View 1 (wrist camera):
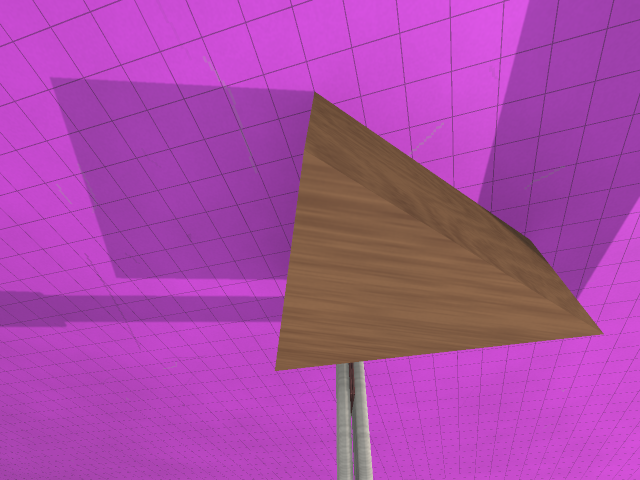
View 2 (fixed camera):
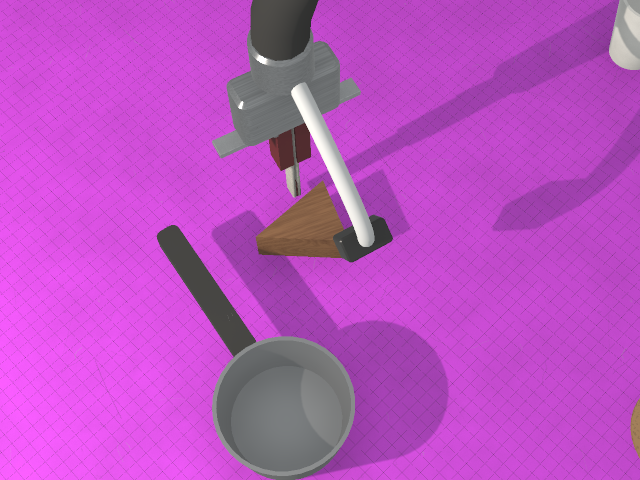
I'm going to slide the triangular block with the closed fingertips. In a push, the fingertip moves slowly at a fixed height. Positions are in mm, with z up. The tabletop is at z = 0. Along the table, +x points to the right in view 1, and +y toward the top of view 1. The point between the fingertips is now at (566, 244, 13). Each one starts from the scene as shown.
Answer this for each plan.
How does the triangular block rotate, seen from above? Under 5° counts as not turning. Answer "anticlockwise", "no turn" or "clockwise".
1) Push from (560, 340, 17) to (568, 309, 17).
anticlockwise
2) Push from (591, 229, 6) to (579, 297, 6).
anticlockwise
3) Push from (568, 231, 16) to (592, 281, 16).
anticlockwise
